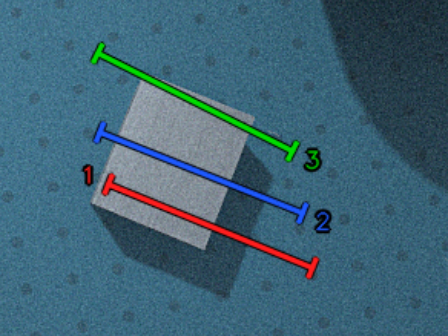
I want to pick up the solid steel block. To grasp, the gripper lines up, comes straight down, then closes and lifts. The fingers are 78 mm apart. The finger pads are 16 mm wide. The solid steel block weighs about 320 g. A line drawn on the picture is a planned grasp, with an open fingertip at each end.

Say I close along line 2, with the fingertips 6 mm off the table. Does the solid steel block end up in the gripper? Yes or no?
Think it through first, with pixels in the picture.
Open fingertips: (99, 132) and (302, 213)
Way in: clear.
The fingers overlap it by 16 mm from their tips.
Width at the pads: 38 mm
Once gripped, the pads press on it head-on.
Weight: about 320 g
Center of mass: (167, 162), 2 mm horizontally from the middle of where it's gripped
The pads can hold that.
Answer: Yes
